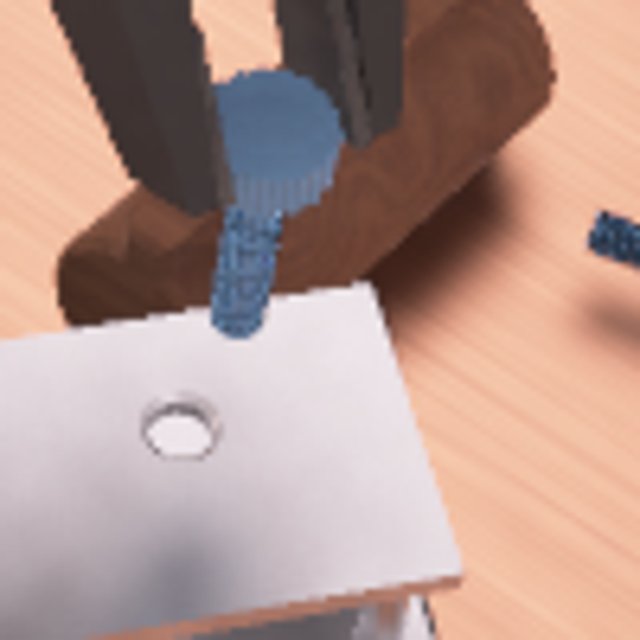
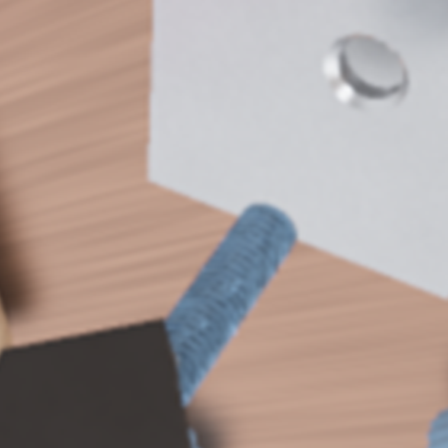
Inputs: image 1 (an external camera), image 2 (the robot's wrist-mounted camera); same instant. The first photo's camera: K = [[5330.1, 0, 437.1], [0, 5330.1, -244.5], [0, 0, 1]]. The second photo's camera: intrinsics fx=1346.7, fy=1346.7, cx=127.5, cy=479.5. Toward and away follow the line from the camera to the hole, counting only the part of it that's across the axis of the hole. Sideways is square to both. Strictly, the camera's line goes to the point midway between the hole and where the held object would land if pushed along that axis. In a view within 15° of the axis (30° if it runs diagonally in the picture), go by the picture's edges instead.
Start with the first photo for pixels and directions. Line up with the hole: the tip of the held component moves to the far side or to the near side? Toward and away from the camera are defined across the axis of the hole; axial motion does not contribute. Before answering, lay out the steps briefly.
The first photo: tip at [236, 317], hole at [181, 425]
The second photo: tip at [269, 226], hole at [366, 74]
Let g be the gap along the axis, d the offset away from the first photo's camera, and s the offset to the right in the first photo
s ≈ 3.8 mm
In the first photo it looks 11.8 mm out along the axis: 0.57 g + 0.82 d = 11.8
In the second photo it looks 0.8 mm across the axis (right is positive): 1.0 d - 0.04 s = 0.8
Solving: g = 19.3 mm, d = 1.0 mm
Final answer: near side

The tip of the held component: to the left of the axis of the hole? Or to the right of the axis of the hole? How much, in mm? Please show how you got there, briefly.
Tip at [236, 317], hole at [181, 425]
Gap along the axis ≈ 19.5 mm
Pushed straight in, it lands at [218, 424]
Its miss has a component of 36.2 px right
Scale that way ≈ 9.42 px/mm
Offset = 36.2 / 9.42 = 3.8 mm
Final answer: 3.8 mm right

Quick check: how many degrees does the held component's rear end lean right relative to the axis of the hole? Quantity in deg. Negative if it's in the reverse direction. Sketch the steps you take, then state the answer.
Tip at [236, 317]
30 mm back along its center line: [267, 142]
If it were straight, that would be at [267, 142]
The difference has a component of 0.0 px right
At about 10.06 px/mm, that's 0.0 / 10.06 = 0.0 mm
Its rear end leans asin(0.0 / 30) = 0° that way
Final answer: 0
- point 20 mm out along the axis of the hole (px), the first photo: [199, 316]
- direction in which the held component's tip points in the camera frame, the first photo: [-0.13, 0.66, 0.74]
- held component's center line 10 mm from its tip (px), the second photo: [221, 296]
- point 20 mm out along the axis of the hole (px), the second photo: [277, 200]
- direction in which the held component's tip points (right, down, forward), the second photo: [0.49, -0.72, 0.50]
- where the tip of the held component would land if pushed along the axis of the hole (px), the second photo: [354, 104]
